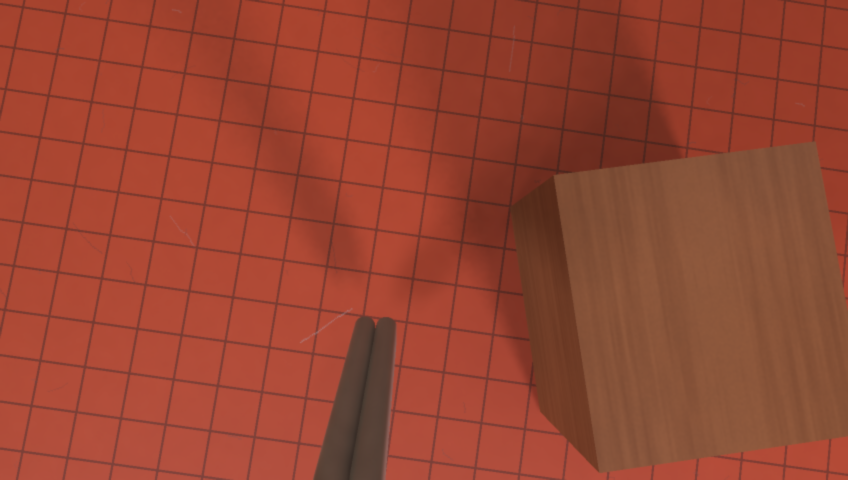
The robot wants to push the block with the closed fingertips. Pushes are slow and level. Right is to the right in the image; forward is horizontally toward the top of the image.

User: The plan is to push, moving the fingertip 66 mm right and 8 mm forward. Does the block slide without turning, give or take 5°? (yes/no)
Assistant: yes
